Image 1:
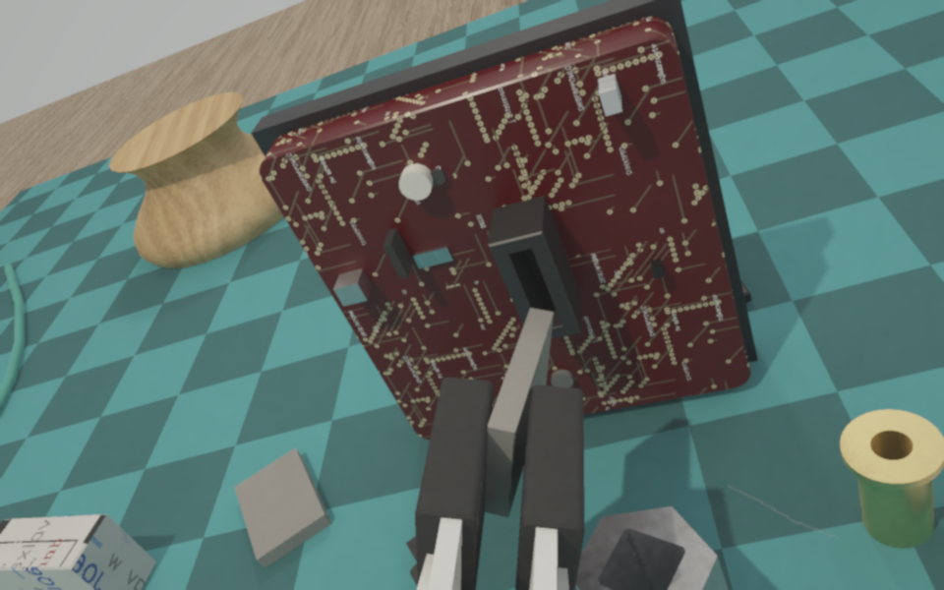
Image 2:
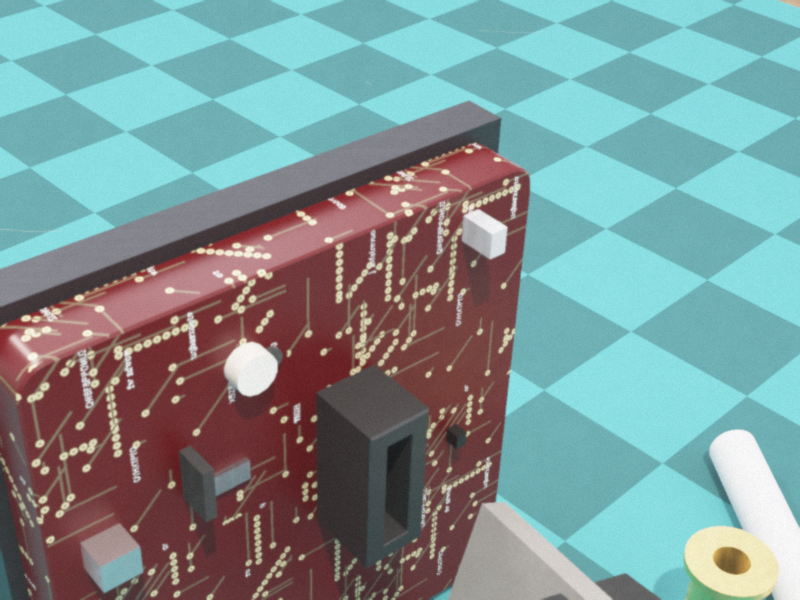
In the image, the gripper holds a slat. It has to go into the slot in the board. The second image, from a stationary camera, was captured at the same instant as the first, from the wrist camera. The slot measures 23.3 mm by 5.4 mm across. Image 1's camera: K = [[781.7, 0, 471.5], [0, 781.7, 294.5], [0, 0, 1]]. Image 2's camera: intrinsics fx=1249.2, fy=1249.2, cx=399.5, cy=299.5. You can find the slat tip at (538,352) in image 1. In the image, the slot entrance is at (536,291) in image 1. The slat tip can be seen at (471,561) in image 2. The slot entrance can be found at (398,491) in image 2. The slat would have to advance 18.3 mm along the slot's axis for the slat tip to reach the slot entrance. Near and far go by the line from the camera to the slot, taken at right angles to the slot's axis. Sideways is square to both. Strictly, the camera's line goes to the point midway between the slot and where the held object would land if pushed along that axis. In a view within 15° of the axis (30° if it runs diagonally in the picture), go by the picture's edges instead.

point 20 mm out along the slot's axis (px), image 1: (532,350)
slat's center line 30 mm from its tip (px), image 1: (505,454)
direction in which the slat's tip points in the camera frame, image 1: [0.27, -0.56, 0.78]
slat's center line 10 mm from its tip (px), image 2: (507,597)
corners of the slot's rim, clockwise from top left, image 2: (388,447), (412,434), (407,531), (384,545)
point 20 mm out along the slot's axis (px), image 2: (477,560)
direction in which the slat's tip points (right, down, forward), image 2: [-0.53, -0.42, 0.74]
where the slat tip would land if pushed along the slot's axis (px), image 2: (400,498)
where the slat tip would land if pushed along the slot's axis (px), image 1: (541,297)
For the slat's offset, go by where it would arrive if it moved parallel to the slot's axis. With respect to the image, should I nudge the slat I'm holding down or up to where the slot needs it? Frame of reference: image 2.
up
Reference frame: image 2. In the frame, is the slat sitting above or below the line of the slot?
Below
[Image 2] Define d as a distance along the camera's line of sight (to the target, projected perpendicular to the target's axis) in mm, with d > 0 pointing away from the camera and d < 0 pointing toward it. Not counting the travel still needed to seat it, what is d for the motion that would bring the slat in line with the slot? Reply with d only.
-2.1
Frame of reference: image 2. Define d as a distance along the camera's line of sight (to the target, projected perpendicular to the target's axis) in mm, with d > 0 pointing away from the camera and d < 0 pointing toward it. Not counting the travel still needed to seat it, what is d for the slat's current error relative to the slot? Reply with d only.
2.1
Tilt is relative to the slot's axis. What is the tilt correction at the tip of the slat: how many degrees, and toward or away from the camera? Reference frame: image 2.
10° toward the camera
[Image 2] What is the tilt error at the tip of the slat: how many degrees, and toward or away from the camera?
10° away from the camera
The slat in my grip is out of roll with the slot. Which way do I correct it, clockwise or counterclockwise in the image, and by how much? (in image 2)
Counterclockwise, by 22°.
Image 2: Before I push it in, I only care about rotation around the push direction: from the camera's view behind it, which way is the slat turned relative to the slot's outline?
Clockwise
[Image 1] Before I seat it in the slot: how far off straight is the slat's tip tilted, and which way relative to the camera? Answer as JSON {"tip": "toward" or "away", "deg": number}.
{"tip": "away", "deg": 3}
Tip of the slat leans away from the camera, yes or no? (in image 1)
Yes
